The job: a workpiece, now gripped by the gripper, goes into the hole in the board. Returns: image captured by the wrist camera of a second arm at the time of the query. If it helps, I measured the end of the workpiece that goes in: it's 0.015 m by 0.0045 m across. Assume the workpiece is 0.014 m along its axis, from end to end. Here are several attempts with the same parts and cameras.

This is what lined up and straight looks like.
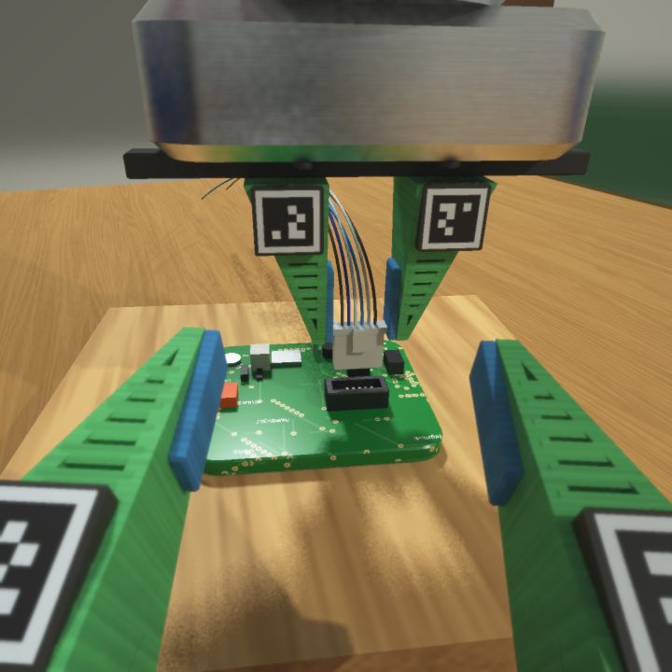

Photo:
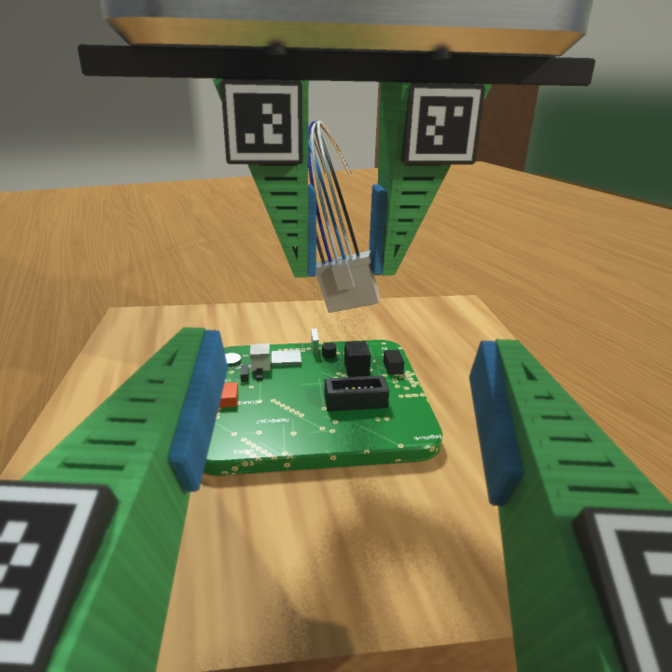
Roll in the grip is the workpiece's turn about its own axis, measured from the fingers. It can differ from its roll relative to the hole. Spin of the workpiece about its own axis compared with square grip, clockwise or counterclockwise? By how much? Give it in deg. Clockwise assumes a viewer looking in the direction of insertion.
Clockwise, 17°
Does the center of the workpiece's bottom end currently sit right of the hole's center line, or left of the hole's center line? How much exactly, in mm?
Left, 1.5 mm
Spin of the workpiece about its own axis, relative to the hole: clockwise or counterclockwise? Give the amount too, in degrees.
Clockwise, 16°
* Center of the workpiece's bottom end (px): (354, 305)
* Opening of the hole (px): (356, 384)
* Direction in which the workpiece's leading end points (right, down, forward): [0.28, 0.86, 0.43]

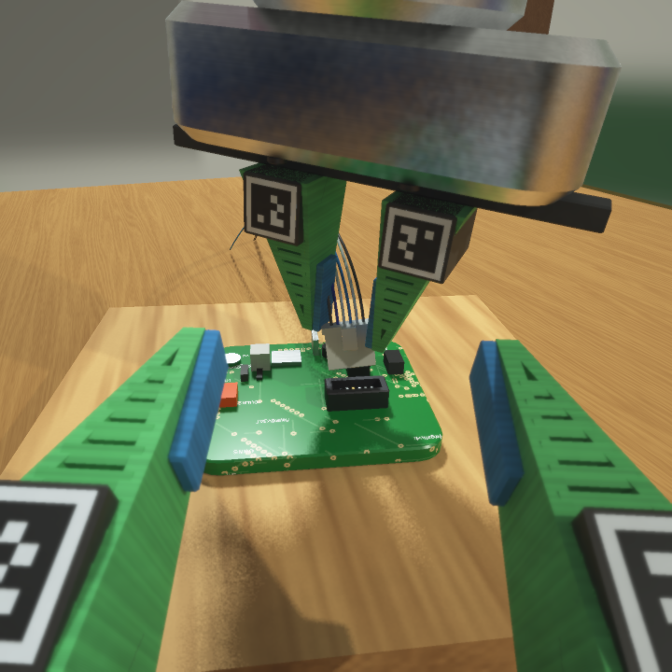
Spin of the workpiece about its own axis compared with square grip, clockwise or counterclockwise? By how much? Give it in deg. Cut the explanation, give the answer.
Counterclockwise, 27°
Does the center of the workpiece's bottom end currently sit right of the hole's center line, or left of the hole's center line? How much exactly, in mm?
Left, 1.7 mm
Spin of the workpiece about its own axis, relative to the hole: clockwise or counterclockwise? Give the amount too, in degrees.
Clockwise, 4°
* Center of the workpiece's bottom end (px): (351, 365)
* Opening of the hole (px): (356, 384)
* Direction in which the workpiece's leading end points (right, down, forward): [0.10, 0.93, 0.36]

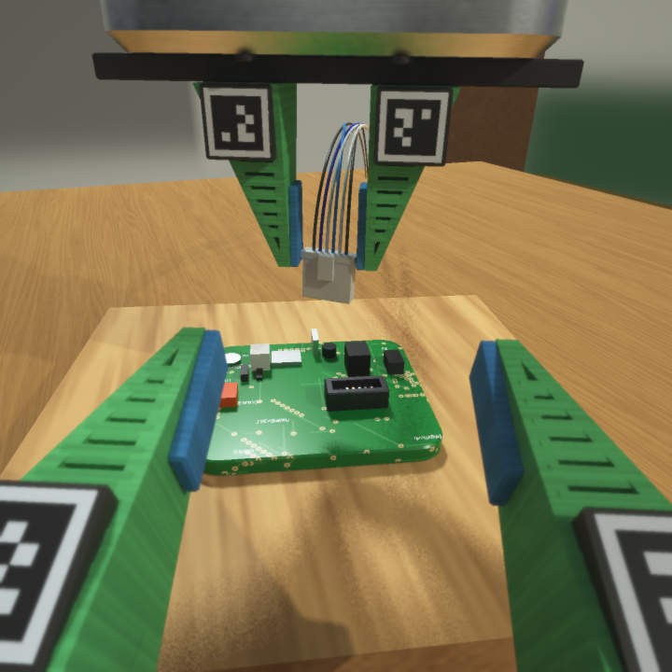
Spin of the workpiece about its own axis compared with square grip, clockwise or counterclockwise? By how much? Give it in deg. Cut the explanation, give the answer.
Clockwise, 13°
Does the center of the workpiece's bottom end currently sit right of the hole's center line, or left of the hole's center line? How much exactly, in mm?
Left, 9.5 mm
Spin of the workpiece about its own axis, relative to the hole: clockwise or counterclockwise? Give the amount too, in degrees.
Clockwise, 25°
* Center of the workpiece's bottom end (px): (327, 298)
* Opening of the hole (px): (356, 384)
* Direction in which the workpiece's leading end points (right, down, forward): [-0.04, 0.91, 0.42]

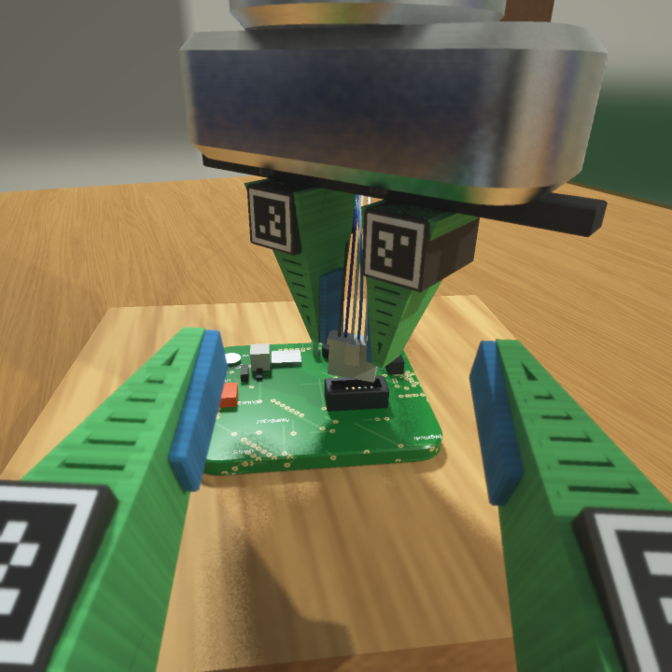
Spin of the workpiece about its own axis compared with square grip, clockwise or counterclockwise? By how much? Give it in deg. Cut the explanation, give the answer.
Counterclockwise, 26°
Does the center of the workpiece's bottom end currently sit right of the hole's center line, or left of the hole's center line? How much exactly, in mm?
Left, 1.6 mm
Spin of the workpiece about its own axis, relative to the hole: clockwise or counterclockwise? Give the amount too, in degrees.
Clockwise, 18°
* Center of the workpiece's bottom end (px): (351, 374)
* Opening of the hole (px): (356, 384)
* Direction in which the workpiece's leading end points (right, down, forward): [-0.05, 0.81, 0.59]

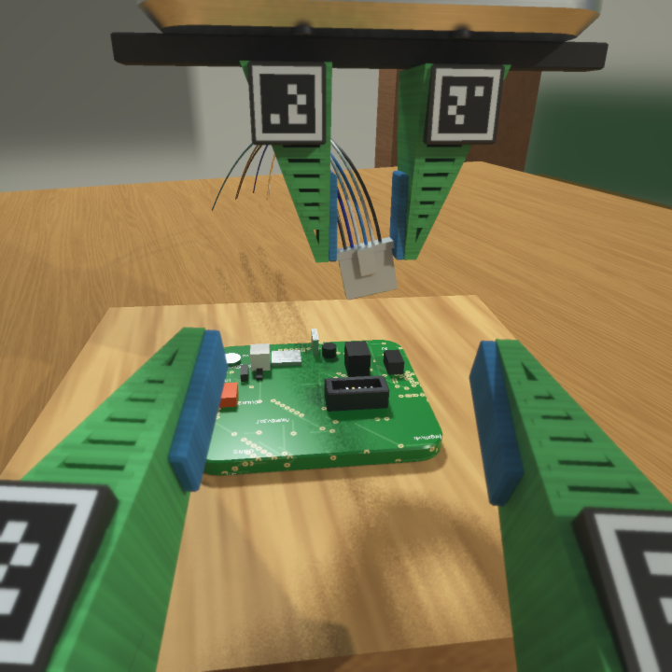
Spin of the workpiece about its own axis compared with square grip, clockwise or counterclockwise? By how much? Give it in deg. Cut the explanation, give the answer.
0°
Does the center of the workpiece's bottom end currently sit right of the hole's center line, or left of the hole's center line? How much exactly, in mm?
Right, 3.3 mm
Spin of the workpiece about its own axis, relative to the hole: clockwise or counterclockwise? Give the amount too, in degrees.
0°
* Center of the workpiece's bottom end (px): (371, 292)
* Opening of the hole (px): (356, 384)
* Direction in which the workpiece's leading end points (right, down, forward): [0.19, 0.89, 0.41]

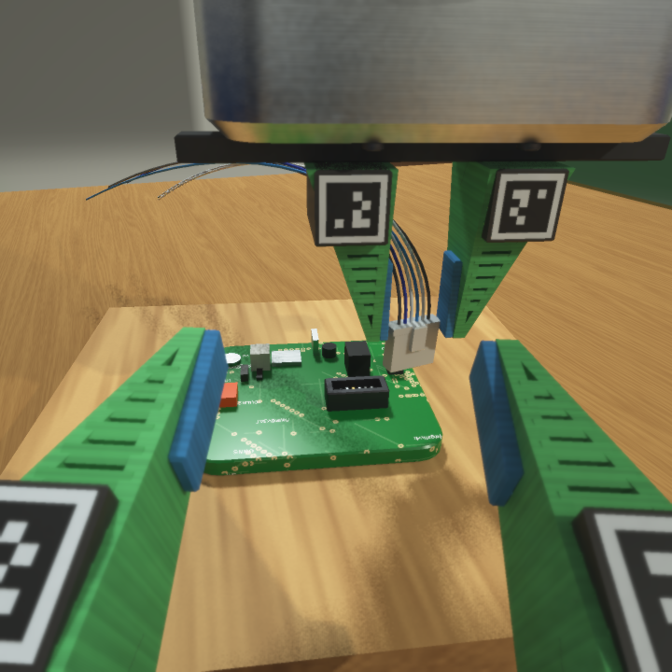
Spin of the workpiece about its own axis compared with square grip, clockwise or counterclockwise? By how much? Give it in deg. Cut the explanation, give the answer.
Counterclockwise, 20°
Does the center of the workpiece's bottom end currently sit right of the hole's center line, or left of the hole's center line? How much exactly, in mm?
Right, 15.4 mm
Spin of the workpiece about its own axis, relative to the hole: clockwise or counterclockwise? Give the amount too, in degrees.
Counterclockwise, 20°
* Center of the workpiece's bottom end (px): (407, 364)
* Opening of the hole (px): (356, 384)
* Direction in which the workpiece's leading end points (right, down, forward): [-0.05, 0.88, 0.47]
